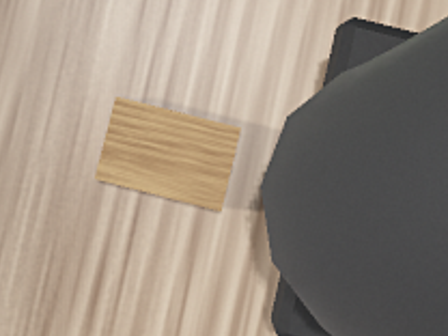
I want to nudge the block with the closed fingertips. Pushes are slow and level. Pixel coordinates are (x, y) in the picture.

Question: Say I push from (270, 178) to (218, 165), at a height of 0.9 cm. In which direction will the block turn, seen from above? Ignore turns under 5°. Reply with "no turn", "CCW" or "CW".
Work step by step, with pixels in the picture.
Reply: In the picture, it goes mostly left.
The center of mass is at (168, 152).
The push's line passes through the center of mass.
Pushing left, through the center of mass, slides it with almost no turn.
Answer: no turn
